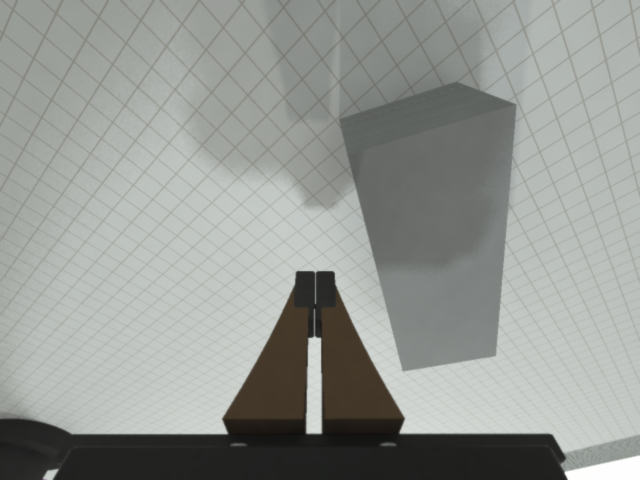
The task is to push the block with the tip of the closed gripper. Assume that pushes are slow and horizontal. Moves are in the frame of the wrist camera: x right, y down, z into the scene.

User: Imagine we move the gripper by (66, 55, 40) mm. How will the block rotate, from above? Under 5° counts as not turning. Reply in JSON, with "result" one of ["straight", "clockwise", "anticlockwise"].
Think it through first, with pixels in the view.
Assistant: The push goes from (315, 279) to (426, 361).
In the view, it goes mostly right.
The center of mass is at (425, 249). Projected to the push's height, it's at (437, 273).
The push's line passes below the center of mass.
Pushing right, below the center of mass, turns it counterclockwise.
Answer: {"result": "anticlockwise"}

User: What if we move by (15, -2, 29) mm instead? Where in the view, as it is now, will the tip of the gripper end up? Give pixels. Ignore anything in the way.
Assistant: (343, 269)

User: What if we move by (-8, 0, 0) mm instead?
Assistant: (298, 279)
